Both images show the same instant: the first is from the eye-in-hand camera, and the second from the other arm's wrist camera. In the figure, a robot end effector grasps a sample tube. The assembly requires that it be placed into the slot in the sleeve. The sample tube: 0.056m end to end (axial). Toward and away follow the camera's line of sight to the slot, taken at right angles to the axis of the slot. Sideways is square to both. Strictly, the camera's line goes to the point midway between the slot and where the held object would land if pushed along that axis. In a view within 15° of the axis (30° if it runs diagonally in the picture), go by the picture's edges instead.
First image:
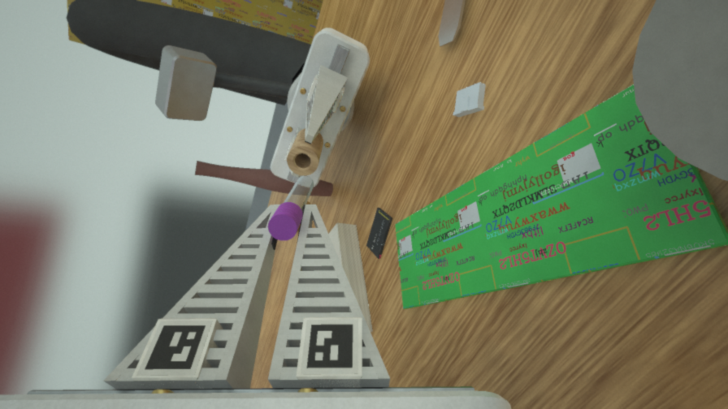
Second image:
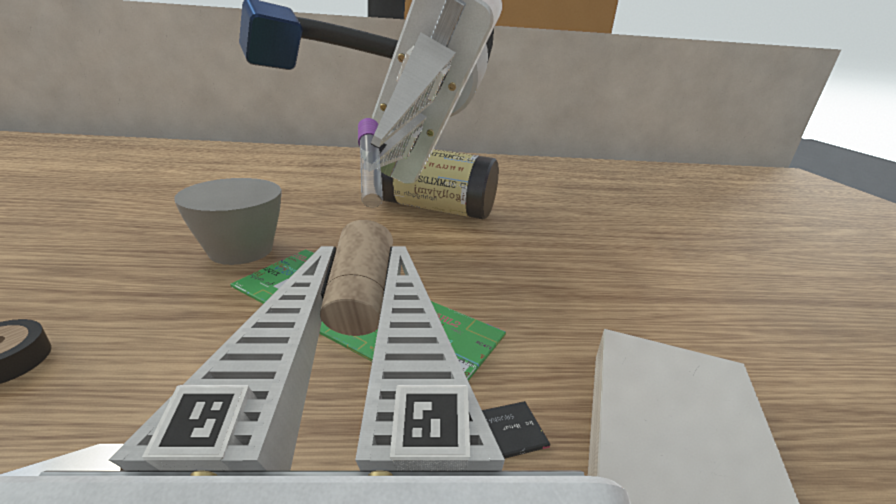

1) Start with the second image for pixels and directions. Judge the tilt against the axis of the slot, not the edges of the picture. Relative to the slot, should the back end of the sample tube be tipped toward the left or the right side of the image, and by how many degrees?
Toward the right side, 10 degrees
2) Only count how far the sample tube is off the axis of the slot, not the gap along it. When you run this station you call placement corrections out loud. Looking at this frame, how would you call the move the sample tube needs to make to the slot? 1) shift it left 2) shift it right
2
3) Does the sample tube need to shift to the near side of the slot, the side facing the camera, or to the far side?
near
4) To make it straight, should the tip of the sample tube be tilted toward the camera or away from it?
The tip should be tilted 2° toward the camera.
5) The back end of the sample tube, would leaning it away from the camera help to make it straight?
Yes
